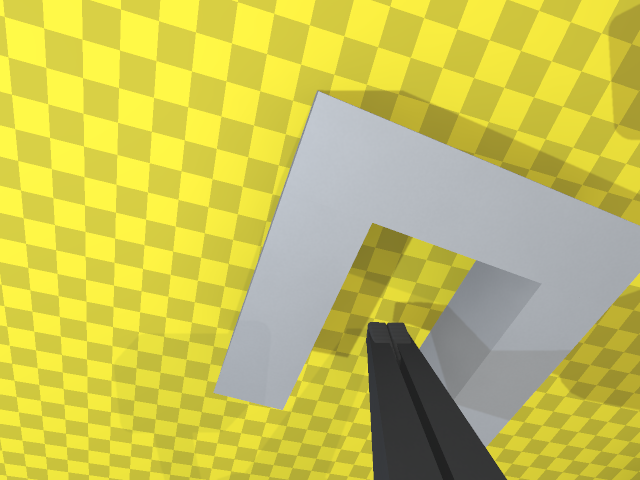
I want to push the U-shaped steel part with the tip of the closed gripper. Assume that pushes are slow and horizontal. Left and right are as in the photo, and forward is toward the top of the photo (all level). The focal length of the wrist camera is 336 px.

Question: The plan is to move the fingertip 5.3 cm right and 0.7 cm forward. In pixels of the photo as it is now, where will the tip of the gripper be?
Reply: (532, 315)

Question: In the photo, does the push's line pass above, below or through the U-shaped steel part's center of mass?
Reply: Below it

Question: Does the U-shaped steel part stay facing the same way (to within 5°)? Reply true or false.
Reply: false

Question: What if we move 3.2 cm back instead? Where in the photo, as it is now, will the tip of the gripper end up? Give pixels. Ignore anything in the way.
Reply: (378, 394)

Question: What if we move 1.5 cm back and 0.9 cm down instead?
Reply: (377, 346)

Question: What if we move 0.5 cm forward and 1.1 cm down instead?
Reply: (380, 302)

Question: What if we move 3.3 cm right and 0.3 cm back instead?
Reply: (471, 337)
